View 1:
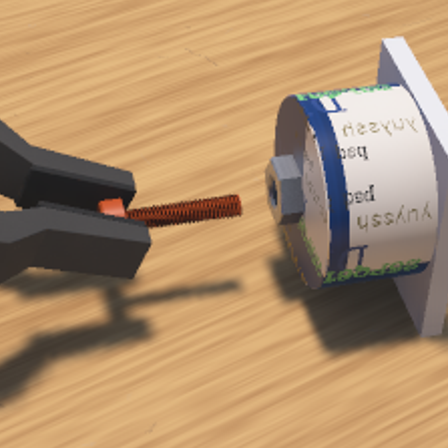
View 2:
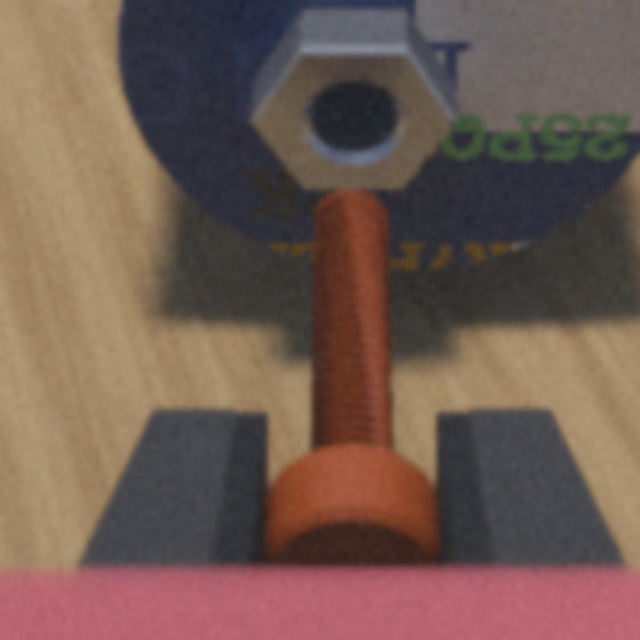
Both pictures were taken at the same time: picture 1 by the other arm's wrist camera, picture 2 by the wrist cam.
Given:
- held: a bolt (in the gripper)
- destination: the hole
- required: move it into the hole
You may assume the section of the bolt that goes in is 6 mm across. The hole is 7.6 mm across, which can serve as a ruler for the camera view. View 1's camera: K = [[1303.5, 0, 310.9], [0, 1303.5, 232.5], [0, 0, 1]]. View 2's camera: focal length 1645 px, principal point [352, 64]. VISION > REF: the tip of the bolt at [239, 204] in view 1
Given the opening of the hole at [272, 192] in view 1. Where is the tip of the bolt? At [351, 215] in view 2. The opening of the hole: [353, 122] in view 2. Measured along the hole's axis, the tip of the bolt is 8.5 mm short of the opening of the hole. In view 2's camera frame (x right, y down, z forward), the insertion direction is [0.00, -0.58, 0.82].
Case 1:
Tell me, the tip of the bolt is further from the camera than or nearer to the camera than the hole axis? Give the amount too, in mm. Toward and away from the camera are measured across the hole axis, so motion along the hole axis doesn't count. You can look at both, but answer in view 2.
3.0 mm further
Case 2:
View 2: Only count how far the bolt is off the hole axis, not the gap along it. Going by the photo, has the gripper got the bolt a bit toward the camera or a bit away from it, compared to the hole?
A bit away from the camera, 3.0 mm.
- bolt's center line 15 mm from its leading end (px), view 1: [180, 213]
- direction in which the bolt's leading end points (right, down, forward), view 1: [0.96, -0.14, 0.25]
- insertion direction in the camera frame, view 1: [0.96, -0.14, 0.25]
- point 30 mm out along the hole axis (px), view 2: [354, 384]
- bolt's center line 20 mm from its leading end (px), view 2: [351, 399]
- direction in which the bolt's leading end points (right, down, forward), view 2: [0.00, -0.58, 0.81]
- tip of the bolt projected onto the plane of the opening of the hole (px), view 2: [351, 150]
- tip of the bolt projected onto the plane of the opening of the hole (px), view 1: [272, 200]
